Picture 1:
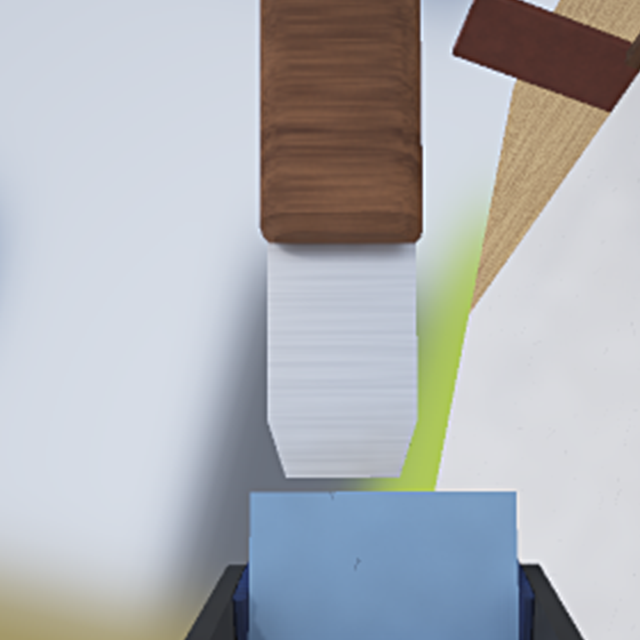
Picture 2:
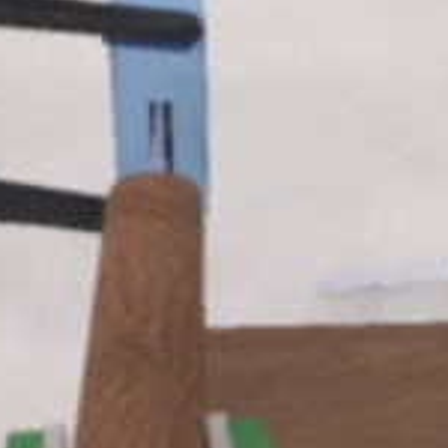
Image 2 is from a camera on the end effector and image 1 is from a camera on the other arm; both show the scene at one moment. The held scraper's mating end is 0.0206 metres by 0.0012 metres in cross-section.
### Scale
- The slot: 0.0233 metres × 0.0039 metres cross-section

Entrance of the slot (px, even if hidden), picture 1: (383, 498)
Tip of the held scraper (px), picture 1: (342, 477)
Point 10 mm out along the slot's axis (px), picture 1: (383, 426)
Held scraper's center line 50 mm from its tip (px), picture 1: (341, 125)
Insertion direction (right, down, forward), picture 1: [0.00, 0.99, -0.11]
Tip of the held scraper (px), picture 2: (162, 141)
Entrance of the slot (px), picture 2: (162, 162)
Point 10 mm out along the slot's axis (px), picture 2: (163, 189)
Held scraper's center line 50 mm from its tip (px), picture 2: (153, 296)
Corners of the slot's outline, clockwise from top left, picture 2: (148, 102), (171, 101), (175, 220), (153, 221)
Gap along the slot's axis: 3.0 mm
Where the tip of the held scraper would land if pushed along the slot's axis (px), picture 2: (162, 134)
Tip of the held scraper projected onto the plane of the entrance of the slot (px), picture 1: (342, 498)
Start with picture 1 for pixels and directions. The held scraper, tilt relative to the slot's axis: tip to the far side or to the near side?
Far side
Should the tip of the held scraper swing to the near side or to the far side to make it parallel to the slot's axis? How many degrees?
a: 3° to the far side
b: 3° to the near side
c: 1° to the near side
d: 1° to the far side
b
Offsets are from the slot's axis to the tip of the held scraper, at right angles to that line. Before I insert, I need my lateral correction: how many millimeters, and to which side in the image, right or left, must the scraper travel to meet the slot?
5.6 mm, right
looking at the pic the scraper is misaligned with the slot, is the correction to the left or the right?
to the right
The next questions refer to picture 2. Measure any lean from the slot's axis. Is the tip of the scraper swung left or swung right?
It's swung right.
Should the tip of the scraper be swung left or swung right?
It should be swung left.
